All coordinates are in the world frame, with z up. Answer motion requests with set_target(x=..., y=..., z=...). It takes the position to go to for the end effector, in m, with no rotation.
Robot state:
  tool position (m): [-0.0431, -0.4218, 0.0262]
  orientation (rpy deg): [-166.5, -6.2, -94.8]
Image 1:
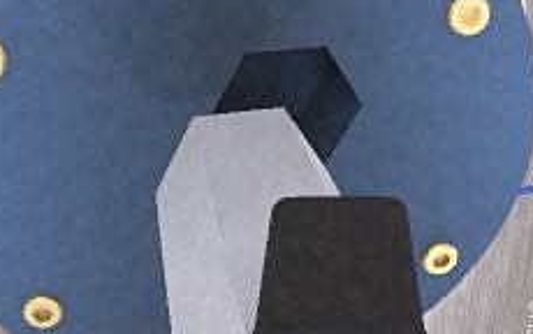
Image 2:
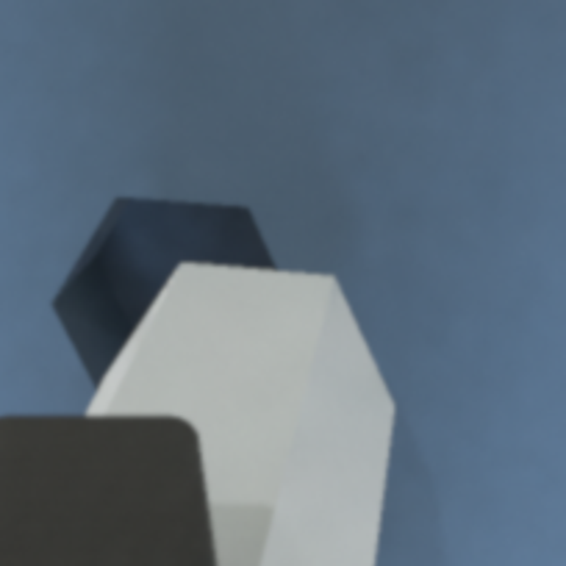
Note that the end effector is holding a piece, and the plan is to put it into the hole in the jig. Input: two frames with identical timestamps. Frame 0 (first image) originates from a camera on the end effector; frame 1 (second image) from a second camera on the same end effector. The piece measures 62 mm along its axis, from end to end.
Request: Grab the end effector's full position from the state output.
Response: [-0.0431, -0.4218, 0.0262]
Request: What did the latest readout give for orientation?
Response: [-166.5, -6.2, -94.8]
